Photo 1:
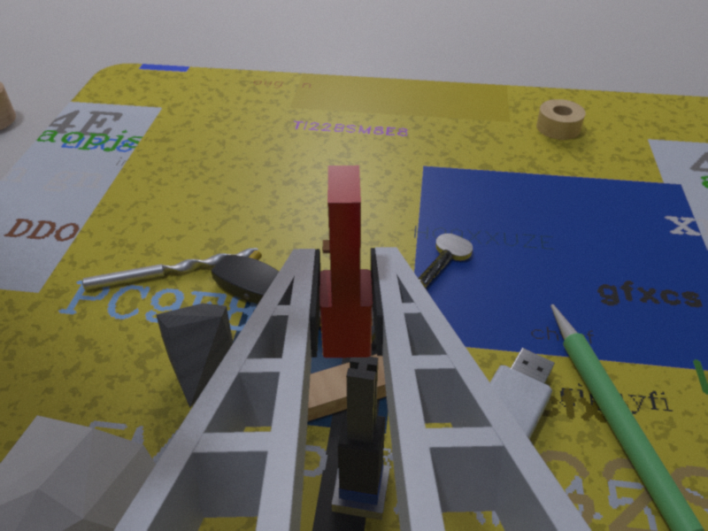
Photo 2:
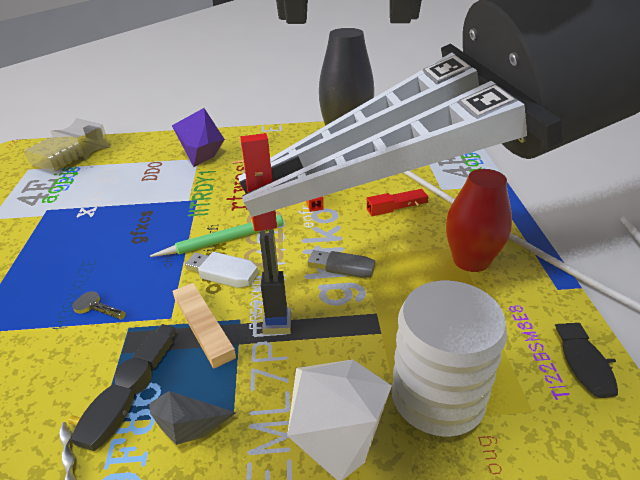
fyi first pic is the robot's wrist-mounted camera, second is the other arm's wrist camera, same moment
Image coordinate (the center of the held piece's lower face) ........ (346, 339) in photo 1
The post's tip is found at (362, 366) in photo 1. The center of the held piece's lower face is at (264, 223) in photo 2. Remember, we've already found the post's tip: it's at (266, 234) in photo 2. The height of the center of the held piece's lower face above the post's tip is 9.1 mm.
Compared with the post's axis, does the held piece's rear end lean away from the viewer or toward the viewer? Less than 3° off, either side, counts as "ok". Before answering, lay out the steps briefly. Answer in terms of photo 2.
Bottom at (264, 223)
30 mm back along its center line: (257, 166)
If it were straight, that would be at (257, 166)
The difference has a component of 0.0 px toward the viewer
At about 1.15 px/mm, that's 0.0 / 1.15 = 0.0 mm
Its rear end leans asin(0.0 / 30) = 0° that way
Answer: ok
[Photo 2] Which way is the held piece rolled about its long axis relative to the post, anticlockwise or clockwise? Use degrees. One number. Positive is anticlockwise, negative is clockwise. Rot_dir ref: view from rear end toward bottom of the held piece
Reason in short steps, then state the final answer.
Across its bottom, its midline runs from (253, 225) to (275, 221)
Matched to the post, that would run from (252, 224) to (275, 223)
So it's rolled about 12° anticlockwise
Answer: 12
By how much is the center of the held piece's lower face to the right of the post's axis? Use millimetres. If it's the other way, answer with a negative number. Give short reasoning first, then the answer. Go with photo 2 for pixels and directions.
Bottom at (264, 223), post at (266, 234)
Gap along the axis ≈ 9.1 mm
Pushed straight on, it lands at (266, 239)
Its miss has a component of 1.1 px to the left
Scale that way ≈ 2.1 px/mm
Offset = 1.1 / 2.1 = 0.5 mm
Answer: -0.5
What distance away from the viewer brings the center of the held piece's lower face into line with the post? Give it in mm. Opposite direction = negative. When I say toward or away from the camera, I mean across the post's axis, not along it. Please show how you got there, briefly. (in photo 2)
Photo 2: bottom at (264, 223), post at (266, 234)
Photo 1: bottom at (346, 339), post at (362, 366)
Let g be the gap along the axis, d the offset away from photo 2's camera, and s the offset to the right in photo 2
s ≈ -0.5 mm
In photo 2 it looks 5.1 mm out along the axis: 0.8 g + 0.6 d = 5.1
In photo 1 it looks -3.6 mm across the axis (right is positive): 1.0 d - 0.03 s = -3.6
Solving: g = 9.1 mm, d = -3.6 mm
Answer: 3.6
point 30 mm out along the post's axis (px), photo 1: (363, 276)
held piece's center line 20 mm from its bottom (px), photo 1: (345, 277)
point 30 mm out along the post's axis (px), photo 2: (260, 180)
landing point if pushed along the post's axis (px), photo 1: (347, 364)
